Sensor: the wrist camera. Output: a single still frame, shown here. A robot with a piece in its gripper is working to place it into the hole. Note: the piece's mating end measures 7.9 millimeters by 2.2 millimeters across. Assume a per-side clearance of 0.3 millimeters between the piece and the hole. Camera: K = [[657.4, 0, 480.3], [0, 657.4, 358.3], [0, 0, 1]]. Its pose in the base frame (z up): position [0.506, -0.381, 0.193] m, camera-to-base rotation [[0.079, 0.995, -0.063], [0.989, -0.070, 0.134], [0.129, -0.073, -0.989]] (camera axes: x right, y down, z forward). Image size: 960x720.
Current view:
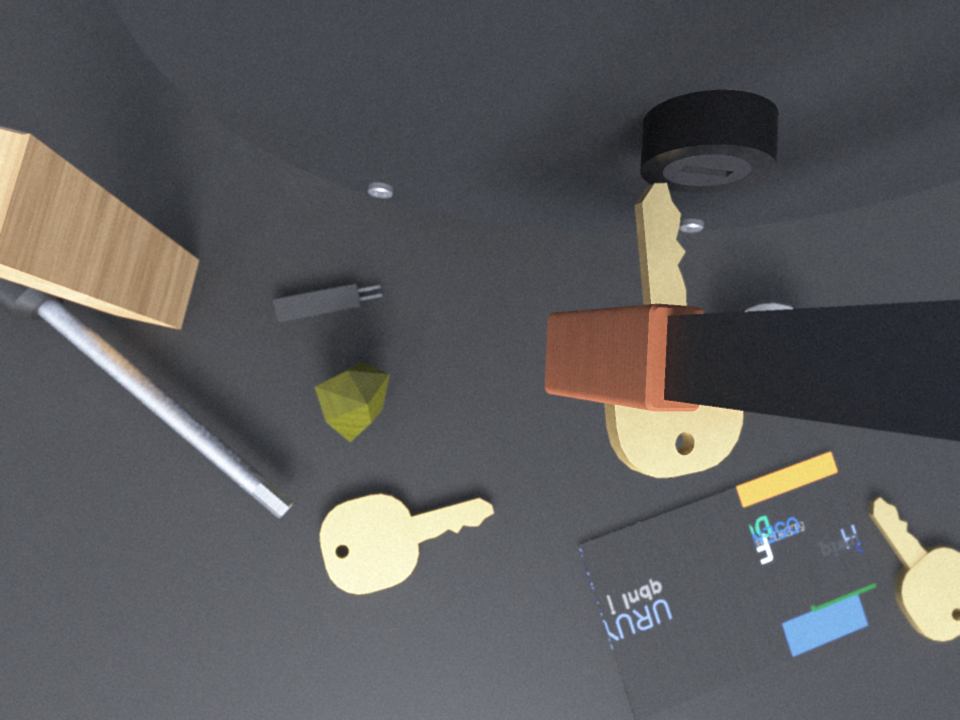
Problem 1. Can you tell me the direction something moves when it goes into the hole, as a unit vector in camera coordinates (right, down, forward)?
[0.07, -0.99, 0.08]

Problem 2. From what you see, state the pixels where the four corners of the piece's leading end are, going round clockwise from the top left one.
[647, 186], [654, 183], [666, 183], [658, 186]

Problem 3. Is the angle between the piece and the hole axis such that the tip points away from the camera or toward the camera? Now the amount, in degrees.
Toward, 11 degrees

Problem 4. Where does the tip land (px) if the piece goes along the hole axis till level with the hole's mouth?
[657, 170]

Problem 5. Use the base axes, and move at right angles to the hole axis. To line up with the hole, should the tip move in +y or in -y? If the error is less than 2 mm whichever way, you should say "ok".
+y

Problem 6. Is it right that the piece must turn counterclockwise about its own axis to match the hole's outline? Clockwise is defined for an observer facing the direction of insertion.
Yes

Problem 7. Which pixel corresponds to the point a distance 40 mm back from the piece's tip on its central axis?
[677, 420]

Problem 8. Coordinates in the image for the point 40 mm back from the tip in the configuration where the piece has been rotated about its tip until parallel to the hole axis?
[644, 424]

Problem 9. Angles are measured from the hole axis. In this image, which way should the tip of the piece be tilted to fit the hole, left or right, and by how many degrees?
Right, 7 degrees

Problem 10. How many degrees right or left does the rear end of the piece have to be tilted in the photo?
7° left.

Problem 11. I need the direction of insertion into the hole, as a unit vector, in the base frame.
[-0.99, 0.15, 0.00]

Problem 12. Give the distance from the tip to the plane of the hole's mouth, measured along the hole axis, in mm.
2.5 mm

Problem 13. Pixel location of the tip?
[656, 184]

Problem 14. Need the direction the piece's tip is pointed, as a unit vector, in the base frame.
[-0.99, -0.04, 0.12]

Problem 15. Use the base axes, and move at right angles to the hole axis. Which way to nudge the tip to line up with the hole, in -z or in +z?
+z

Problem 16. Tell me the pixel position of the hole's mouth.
[706, 171]

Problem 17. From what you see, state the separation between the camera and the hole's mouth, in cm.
12.0 cm

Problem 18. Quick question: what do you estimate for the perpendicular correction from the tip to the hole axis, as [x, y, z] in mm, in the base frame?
[1.2, 7.5, 2.0]
